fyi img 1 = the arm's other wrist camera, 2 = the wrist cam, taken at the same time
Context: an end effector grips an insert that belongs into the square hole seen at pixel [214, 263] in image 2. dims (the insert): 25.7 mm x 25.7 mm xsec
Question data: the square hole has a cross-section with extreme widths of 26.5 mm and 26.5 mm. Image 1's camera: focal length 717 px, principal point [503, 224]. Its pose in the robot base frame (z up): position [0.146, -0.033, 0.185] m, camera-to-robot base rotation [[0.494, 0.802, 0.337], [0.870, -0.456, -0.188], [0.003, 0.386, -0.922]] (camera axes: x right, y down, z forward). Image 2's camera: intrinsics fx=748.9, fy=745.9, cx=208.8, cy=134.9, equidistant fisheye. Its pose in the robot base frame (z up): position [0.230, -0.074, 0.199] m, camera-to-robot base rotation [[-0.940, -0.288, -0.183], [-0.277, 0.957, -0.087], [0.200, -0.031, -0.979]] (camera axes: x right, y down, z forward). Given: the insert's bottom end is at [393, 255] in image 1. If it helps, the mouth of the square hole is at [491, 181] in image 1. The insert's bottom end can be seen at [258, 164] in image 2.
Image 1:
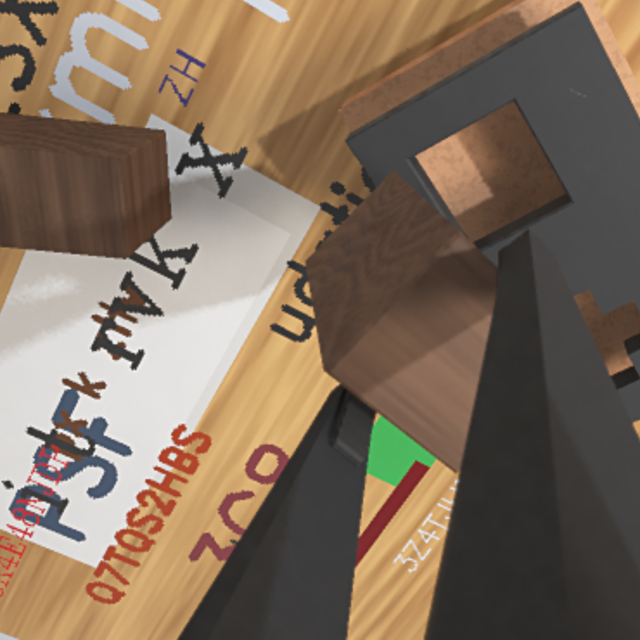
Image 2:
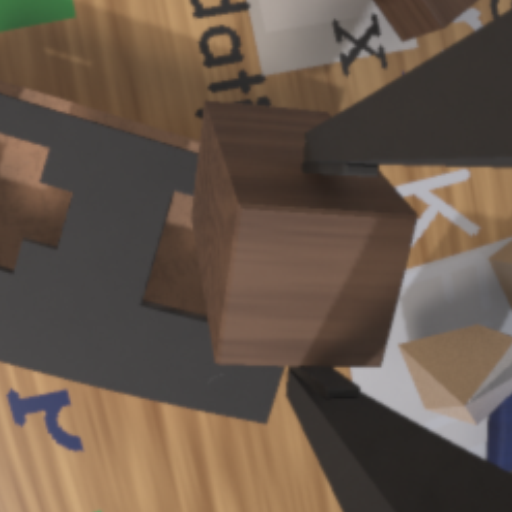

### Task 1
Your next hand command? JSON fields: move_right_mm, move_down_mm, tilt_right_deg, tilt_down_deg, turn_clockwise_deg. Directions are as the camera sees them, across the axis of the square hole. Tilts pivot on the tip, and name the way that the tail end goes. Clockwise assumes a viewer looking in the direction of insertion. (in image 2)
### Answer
{"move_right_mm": -6.6, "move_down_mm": 22.6, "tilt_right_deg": 6, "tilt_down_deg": -19, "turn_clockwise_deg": 13}
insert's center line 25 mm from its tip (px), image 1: [416, 290]
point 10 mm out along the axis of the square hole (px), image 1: [490, 197]
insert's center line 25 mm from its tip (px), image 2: [279, 210]
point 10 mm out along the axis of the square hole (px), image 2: [224, 269]
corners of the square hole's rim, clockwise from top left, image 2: [175, 191], [284, 222], [252, 331], [142, 304]
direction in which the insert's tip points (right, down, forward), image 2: [-0.09, -0.29, 0.95]
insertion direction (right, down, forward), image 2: [-0.20, 0.03, 0.98]
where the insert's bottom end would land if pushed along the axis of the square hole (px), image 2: [242, 163]
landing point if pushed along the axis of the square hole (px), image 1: [402, 230]
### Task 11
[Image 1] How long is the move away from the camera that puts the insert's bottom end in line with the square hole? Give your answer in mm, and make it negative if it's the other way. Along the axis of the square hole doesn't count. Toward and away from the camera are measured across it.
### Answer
-16
